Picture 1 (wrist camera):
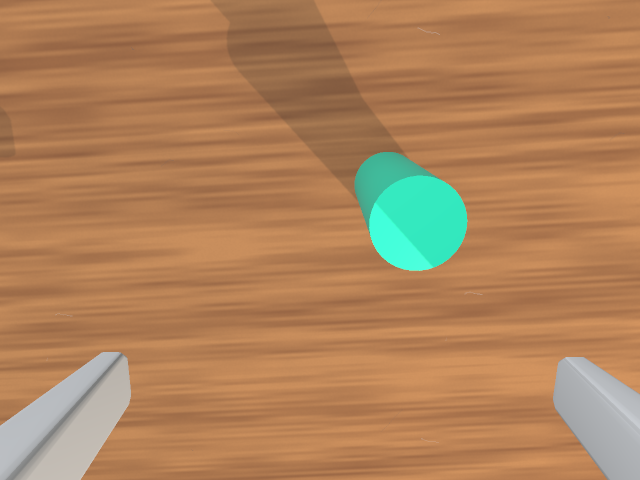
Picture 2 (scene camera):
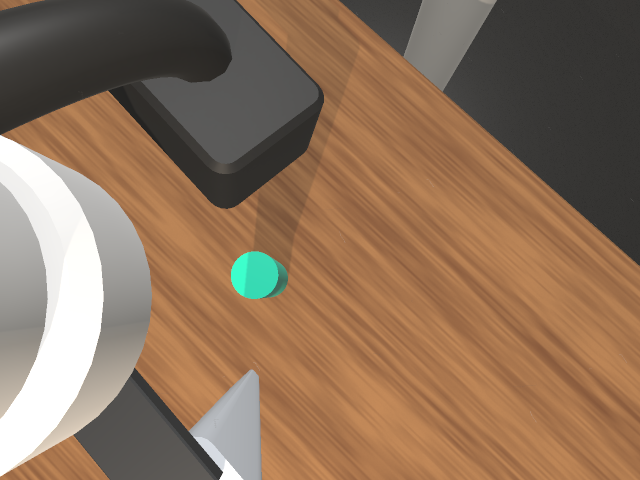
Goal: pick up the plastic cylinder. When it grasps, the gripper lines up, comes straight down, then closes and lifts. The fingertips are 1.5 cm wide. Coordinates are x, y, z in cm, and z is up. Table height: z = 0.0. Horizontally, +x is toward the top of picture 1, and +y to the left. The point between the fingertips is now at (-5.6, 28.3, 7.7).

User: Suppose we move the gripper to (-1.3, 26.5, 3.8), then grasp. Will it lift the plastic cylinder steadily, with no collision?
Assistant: Yes
